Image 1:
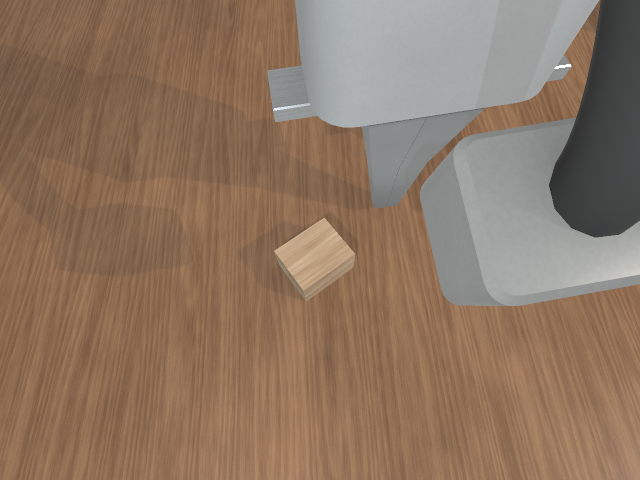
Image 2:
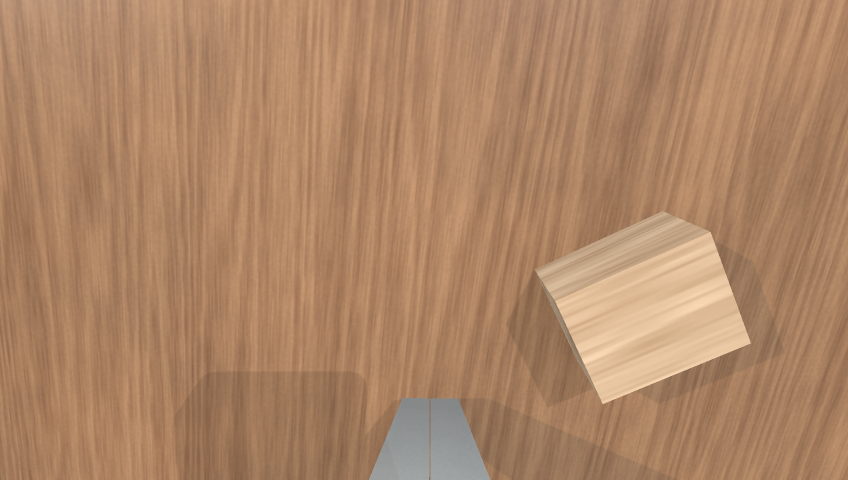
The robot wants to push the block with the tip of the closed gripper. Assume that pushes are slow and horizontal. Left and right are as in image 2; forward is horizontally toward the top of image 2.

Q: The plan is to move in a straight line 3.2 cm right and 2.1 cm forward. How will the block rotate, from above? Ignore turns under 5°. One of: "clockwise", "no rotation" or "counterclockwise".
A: no rotation
